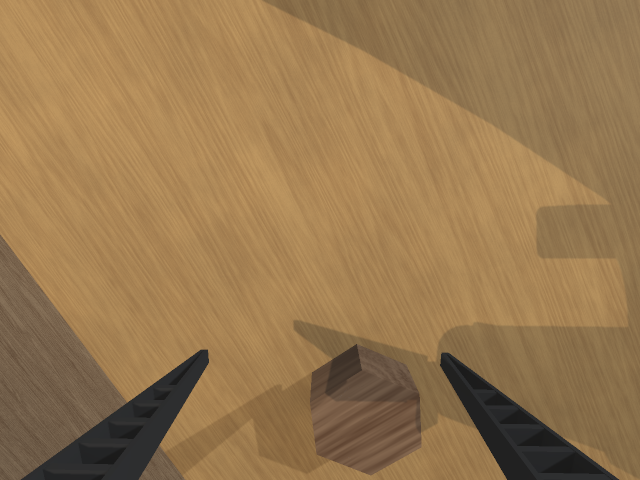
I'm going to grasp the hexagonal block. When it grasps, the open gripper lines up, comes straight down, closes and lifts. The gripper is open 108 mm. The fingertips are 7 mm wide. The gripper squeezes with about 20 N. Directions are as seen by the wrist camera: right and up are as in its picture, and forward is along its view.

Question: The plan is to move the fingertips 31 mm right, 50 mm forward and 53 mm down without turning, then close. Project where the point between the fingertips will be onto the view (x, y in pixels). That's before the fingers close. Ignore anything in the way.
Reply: (370, 406)

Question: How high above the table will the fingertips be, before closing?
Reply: 16 mm

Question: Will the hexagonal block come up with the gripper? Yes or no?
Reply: Yes

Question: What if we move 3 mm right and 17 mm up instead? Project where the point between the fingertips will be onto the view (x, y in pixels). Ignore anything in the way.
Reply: (330, 320)
